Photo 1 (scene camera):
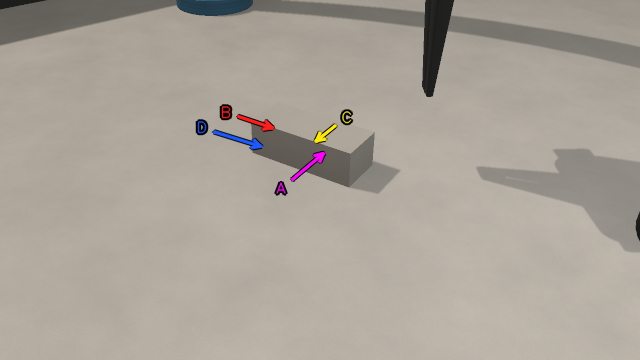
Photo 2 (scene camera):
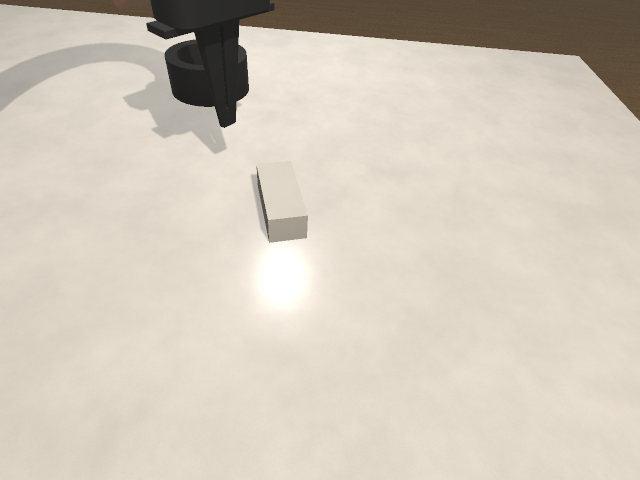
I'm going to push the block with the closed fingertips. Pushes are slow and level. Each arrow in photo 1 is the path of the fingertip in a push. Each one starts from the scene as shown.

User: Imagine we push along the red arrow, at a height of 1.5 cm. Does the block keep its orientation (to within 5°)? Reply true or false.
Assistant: true

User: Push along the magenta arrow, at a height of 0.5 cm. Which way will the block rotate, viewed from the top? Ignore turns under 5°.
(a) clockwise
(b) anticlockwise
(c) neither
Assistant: b
